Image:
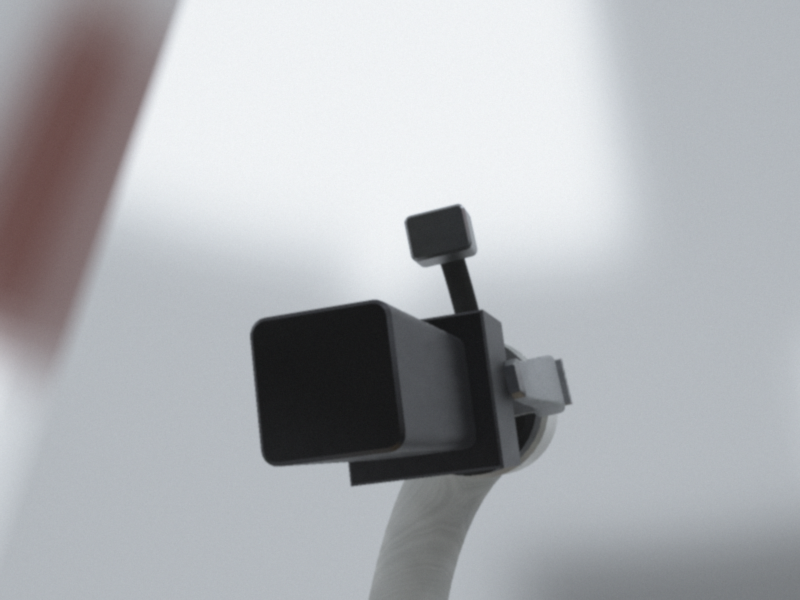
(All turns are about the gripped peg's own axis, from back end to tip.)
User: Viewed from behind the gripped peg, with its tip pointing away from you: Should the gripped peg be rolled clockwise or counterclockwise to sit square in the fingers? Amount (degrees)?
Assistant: clockwise, 5°
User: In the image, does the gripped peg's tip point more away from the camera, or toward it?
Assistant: toward
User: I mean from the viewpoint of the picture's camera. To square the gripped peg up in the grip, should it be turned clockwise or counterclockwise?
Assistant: counterclockwise
